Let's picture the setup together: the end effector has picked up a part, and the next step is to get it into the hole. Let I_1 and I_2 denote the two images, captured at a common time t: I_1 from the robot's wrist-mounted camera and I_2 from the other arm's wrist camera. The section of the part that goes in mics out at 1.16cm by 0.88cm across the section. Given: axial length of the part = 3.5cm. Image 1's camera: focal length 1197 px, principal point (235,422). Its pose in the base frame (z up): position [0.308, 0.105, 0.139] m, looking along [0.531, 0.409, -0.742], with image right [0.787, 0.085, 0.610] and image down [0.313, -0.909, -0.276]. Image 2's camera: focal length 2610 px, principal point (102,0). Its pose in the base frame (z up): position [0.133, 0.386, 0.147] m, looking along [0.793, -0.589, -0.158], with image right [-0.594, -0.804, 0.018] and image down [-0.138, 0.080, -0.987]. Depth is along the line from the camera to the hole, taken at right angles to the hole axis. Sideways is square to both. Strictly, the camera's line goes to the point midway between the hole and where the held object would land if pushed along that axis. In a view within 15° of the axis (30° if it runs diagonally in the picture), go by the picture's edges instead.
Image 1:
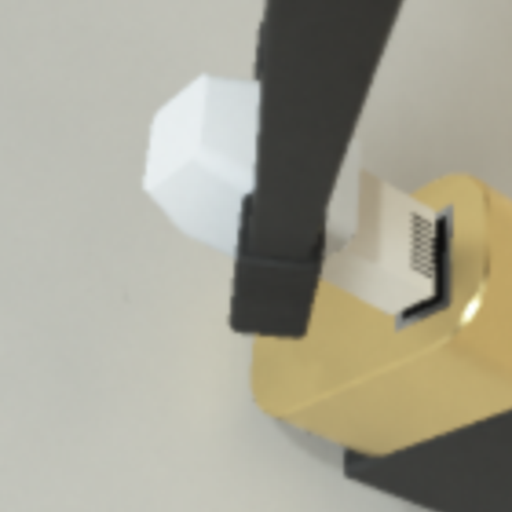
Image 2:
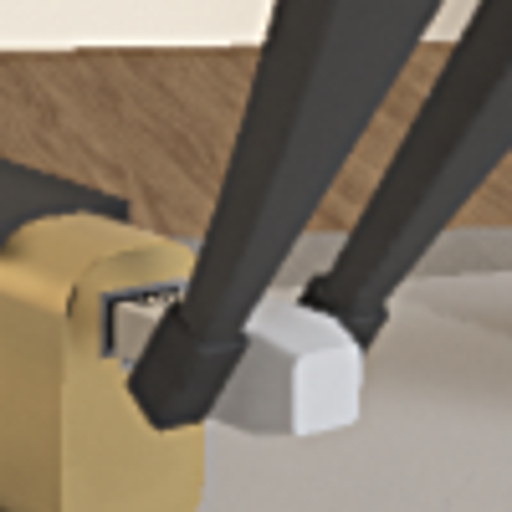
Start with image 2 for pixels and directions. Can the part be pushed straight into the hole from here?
Yes. It's lined up and straight, so push it straight in.
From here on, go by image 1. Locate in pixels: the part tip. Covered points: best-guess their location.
(415,263)
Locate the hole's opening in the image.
(424,268)
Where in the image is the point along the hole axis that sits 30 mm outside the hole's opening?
(226,160)
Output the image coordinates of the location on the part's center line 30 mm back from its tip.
(215,155)
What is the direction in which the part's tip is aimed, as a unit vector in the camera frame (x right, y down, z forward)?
[0.79, 0.31, 0.53]
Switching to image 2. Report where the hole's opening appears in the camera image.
(143,318)
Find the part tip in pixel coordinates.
(149,321)
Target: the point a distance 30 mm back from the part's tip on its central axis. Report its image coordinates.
(299,379)
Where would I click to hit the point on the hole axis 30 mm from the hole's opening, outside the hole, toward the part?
(291,375)
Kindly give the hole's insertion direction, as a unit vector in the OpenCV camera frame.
[-0.59, -0.14, 0.79]
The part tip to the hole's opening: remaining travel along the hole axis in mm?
1.5 mm
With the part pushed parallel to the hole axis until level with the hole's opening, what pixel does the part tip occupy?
(143,318)
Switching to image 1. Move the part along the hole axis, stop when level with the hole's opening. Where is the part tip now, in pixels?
(423,268)
